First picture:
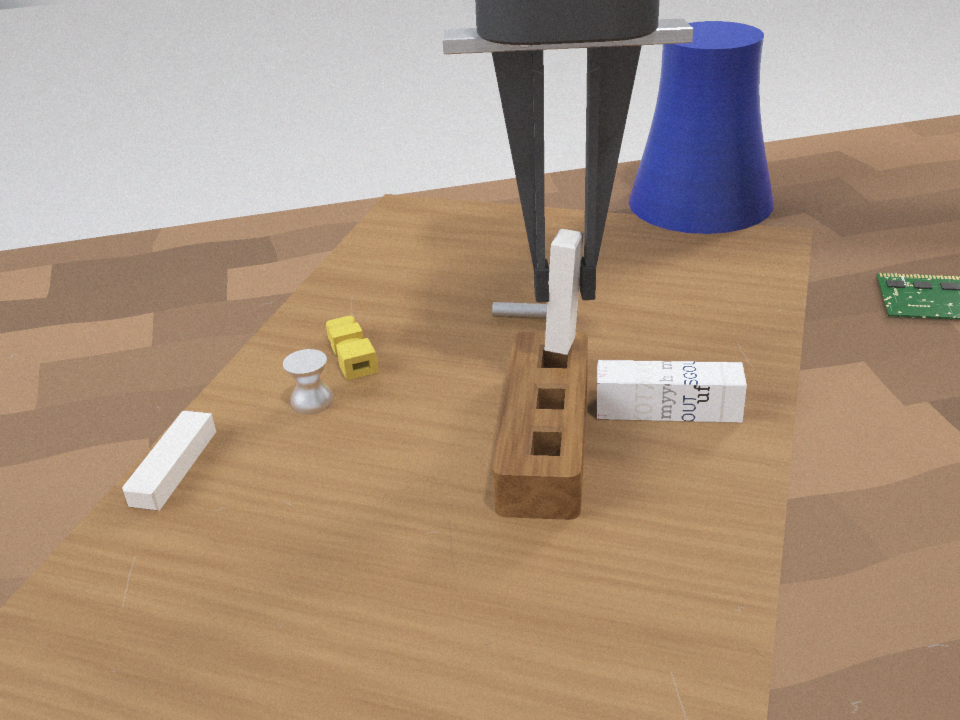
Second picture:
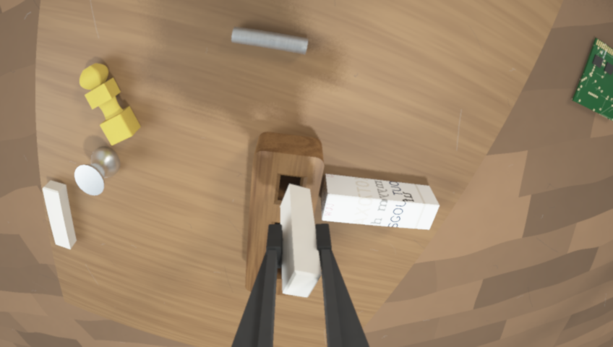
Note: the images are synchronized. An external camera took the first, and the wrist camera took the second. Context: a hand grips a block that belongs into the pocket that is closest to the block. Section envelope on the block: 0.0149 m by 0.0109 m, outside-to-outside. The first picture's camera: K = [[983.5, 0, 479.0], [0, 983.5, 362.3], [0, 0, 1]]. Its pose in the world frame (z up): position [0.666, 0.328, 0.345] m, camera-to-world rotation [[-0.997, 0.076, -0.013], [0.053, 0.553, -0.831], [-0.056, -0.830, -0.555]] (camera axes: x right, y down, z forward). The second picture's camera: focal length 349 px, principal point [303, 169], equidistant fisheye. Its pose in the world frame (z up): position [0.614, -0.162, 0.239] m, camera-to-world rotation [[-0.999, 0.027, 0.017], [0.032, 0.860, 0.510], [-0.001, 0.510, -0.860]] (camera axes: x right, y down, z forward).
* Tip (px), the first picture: [559, 345]
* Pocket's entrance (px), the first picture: [554, 356]
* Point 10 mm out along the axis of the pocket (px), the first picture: [554, 338]
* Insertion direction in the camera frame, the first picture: [0.06, 0.83, 0.56]
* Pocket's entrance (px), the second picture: [290, 190]
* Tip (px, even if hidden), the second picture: [294, 196]
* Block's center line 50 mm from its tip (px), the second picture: [300, 271]
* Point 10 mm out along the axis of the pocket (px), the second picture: [289, 202]
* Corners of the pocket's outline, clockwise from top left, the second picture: [280, 176], [304, 179], [299, 204], [277, 201]
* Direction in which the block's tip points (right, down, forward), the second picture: [-0.06, -0.54, 0.84]
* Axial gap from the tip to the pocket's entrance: 6 mm
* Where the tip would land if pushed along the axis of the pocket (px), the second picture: [294, 190]
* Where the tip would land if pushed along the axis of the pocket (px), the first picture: [559, 355]

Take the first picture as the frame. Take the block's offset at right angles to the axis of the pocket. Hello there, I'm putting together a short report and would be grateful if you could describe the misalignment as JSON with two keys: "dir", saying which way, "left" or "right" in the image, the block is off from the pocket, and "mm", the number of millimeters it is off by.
{"dir": "right", "mm": 2}

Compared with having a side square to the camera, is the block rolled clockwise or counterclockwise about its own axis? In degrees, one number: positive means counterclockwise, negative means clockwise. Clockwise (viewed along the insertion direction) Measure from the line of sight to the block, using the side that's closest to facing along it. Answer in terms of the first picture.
-12.5

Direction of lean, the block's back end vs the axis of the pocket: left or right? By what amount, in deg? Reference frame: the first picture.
Right, 3.9 deg

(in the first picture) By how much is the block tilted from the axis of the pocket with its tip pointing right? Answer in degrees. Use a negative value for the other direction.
-3.9

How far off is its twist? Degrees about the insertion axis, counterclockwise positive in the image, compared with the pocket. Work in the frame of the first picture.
-11.8

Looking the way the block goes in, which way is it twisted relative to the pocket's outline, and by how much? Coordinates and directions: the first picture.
Clockwise, 11.8°

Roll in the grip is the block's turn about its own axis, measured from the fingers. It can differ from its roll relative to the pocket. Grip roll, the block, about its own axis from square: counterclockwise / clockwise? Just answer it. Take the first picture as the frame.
Clockwise

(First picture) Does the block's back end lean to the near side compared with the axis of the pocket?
Yes

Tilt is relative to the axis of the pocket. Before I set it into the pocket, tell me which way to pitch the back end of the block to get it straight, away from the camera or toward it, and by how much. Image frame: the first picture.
Away from the camera by 2.1°

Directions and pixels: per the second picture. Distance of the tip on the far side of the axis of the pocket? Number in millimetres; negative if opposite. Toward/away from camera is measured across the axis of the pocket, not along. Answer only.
0

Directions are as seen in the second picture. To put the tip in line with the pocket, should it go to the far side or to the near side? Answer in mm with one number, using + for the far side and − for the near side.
0
